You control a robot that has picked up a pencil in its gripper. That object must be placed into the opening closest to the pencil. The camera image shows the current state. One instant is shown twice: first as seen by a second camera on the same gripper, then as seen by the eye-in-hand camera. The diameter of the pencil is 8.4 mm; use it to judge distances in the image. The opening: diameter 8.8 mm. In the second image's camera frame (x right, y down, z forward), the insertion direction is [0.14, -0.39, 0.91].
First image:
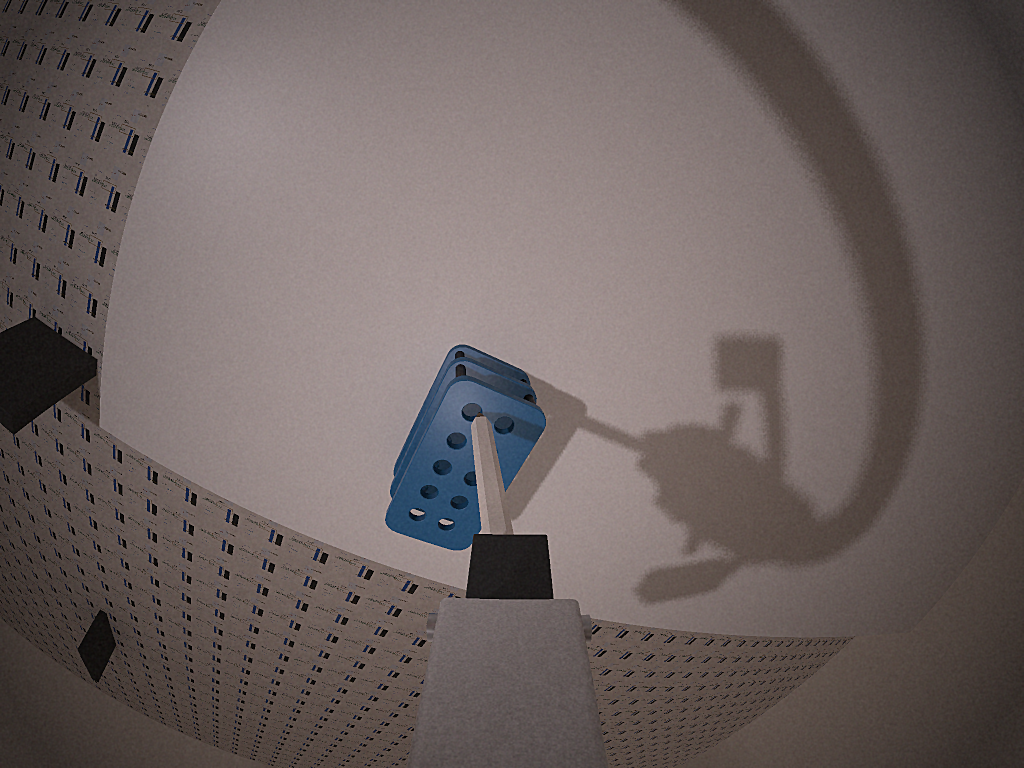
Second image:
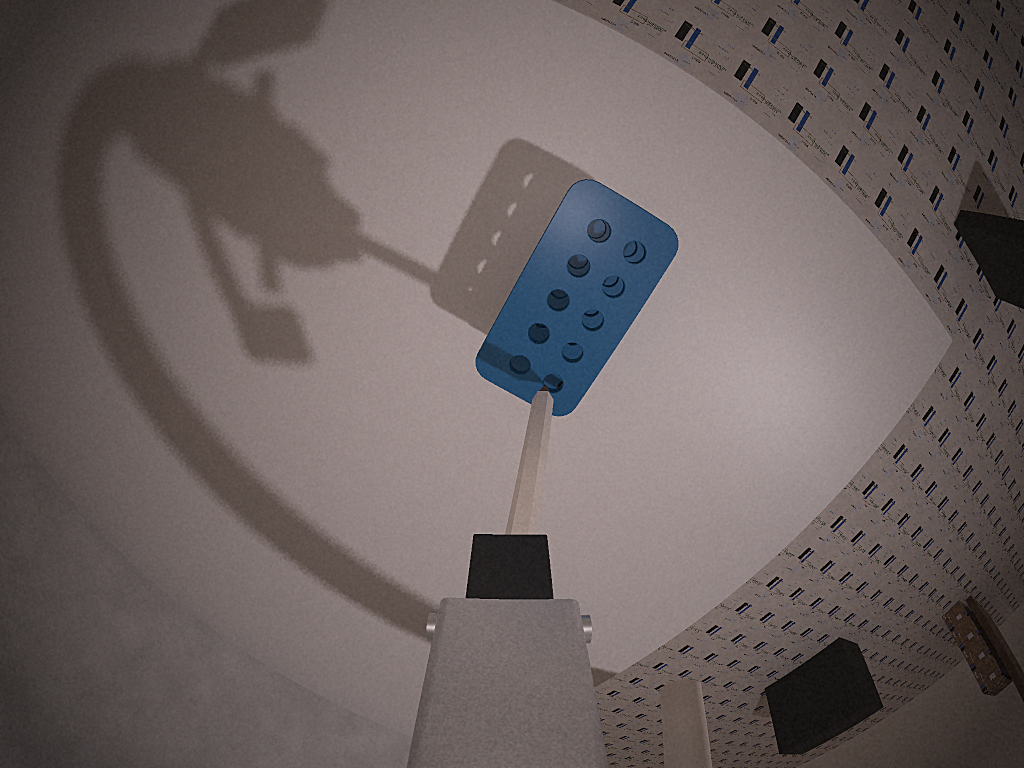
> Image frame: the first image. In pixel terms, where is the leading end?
[479, 412]
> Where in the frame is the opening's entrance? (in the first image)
[472, 412]
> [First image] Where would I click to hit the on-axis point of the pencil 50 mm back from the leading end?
[488, 473]
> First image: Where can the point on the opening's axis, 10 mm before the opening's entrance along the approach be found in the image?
[473, 423]
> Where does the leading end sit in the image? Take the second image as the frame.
[545, 385]
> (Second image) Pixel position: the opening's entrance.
[552, 383]
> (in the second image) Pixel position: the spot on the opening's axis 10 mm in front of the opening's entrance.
[551, 393]
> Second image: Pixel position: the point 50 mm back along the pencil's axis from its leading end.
[534, 455]
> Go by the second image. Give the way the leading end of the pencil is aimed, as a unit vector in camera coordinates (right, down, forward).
[0.14, -0.44, 0.89]
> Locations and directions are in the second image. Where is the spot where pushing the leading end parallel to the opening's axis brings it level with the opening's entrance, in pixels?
[545, 384]
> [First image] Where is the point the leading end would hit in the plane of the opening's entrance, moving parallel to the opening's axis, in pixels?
[479, 411]
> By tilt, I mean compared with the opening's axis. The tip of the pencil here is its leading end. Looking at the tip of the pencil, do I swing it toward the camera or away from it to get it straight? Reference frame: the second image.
Away
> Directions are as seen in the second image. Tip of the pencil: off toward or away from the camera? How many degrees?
Toward, 3.4°
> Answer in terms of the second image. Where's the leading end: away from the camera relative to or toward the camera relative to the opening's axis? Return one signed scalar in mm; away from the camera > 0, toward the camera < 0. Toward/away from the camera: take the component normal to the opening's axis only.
1
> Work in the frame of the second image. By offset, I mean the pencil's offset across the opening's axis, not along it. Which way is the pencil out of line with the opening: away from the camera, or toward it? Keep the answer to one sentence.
It is out of line away from the camera.
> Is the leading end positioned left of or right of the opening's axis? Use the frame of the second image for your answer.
Left
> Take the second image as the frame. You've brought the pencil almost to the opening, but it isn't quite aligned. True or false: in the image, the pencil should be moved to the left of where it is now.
False
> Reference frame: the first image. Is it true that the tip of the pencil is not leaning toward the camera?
Yes
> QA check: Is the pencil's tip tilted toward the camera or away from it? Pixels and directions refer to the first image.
The tip is tilted 3.4° away from the camera.
